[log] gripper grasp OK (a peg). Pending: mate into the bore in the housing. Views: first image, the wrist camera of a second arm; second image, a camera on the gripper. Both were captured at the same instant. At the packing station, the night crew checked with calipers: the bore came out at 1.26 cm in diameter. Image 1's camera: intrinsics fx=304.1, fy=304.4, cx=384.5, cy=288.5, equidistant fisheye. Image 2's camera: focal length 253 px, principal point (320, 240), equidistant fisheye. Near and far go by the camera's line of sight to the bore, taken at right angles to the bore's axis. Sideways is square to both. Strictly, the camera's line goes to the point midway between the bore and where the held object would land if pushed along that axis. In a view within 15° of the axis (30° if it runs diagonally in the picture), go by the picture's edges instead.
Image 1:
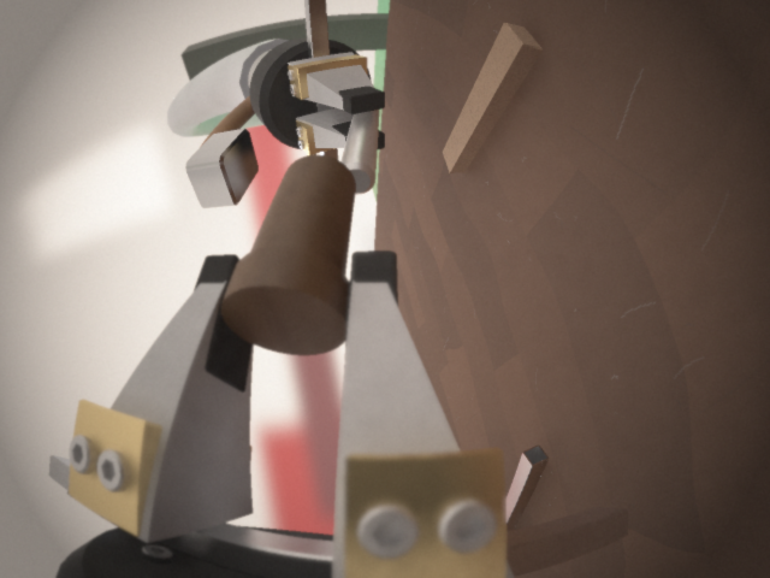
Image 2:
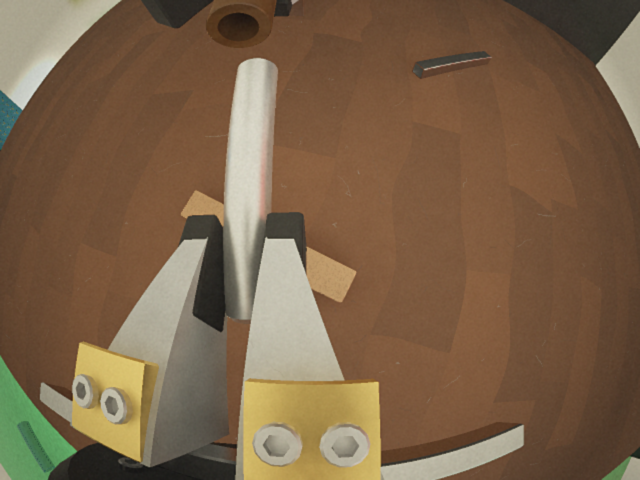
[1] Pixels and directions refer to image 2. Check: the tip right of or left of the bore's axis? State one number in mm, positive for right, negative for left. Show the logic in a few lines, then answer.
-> Tip at (258, 67), bore at (238, 27)
Gap along the axis ≈ 10.8 mm
Pushed straight in, it lands at (261, 43)
Its miss has a component of 26.5 px right
Scale that way ≈ 3.2 px/mm
Offset = 26.5 / 3.2 = 8.3 mm
=> 8.3
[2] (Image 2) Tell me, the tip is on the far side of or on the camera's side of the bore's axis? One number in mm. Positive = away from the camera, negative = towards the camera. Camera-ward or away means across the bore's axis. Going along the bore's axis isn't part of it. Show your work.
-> Image 2: tip at (258, 67), bore at (238, 27)
Image 1: tip at (355, 181), bore at (319, 186)
Let g be the gap along the axis, d the offset away from image 2's camera, and s the offset to the right in image 2
s ≈ 8.3 mm
In image 2 it looks 11.5 mm out along the axis: 0.67 g + 0.74 d - 0.05 s = 11.5
In image 1 it looks 10.3 mm across the axis (right is positive): 0.74 d + 0.67 s = 10.3
Solving: g = 10.7 mm, d = 6.4 mm
=> 6.4
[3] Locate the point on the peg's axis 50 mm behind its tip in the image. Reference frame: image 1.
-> (365, 124)
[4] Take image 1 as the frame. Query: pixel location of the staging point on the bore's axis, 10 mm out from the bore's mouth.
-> (324, 168)
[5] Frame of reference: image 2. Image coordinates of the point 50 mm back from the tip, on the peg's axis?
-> (247, 233)
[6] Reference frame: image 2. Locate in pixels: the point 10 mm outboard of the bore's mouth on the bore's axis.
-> (232, 49)
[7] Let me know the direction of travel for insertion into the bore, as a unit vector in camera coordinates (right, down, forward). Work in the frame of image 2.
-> [0.00, -1.00, 0.02]
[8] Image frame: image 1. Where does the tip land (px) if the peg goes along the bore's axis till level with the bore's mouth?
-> (353, 201)
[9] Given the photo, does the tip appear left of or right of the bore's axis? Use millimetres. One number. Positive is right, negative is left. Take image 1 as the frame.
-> 10.0
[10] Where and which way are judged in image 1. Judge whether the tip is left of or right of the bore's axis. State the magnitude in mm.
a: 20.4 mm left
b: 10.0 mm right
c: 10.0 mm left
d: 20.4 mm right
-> b
